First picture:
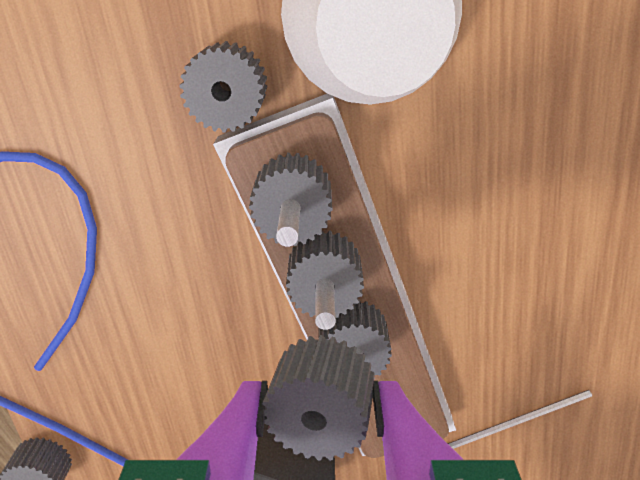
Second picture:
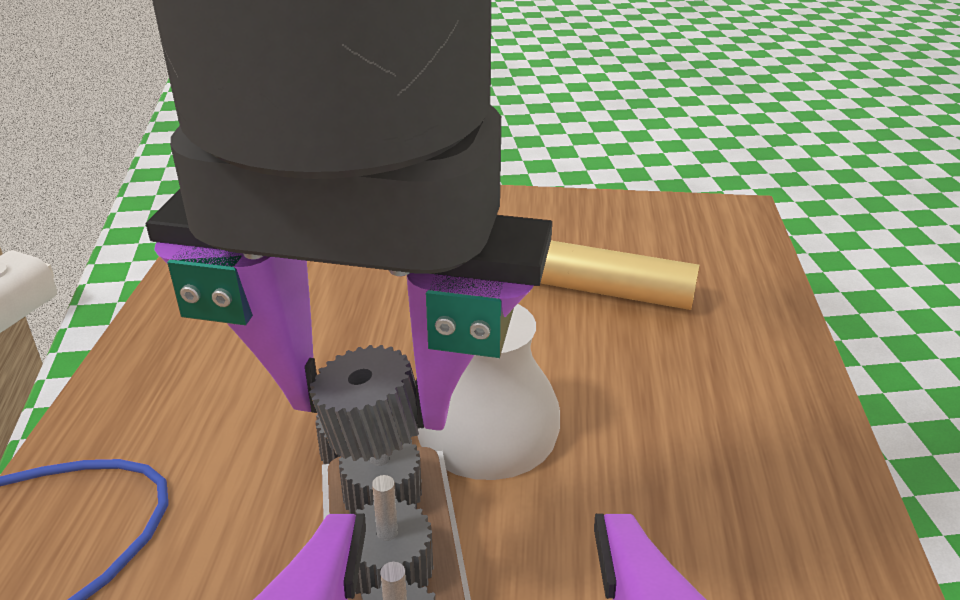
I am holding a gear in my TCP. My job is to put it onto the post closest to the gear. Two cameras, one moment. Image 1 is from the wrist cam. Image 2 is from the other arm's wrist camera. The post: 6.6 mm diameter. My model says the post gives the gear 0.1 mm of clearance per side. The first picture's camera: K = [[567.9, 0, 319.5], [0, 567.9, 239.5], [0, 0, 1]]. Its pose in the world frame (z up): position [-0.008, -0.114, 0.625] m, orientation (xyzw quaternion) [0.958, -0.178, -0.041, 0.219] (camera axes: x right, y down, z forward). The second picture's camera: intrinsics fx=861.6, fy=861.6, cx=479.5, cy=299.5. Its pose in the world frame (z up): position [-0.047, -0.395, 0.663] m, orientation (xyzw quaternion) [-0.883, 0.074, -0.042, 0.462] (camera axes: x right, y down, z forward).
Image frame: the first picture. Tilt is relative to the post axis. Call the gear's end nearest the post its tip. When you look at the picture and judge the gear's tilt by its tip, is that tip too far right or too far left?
The tip is too far right.
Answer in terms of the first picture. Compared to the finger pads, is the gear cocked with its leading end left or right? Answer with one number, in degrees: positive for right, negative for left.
10.8
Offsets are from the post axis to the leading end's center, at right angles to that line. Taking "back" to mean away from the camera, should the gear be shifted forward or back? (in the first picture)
forward
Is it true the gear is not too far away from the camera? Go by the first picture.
No
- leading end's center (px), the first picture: (326, 375)
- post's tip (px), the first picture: (325, 321)
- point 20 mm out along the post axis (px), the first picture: (326, 359)
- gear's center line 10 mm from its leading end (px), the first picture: (319, 399)
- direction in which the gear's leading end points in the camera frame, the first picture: [0.19, -0.44, 0.88]
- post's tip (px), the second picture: (383, 483)
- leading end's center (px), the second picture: (376, 425)
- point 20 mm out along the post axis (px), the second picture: (379, 434)
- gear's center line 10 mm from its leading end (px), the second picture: (367, 398)
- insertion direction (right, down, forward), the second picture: [-0.01, 0.82, 0.57]
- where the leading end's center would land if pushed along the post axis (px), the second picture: (381, 487)
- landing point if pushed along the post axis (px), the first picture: (325, 325)
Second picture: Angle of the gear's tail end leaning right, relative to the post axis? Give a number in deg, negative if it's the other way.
-10.5
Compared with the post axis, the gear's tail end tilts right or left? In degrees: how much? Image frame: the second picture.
10.5 deg left
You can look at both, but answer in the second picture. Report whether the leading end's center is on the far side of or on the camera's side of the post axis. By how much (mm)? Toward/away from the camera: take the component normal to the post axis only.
1.6 mm to the camera's side
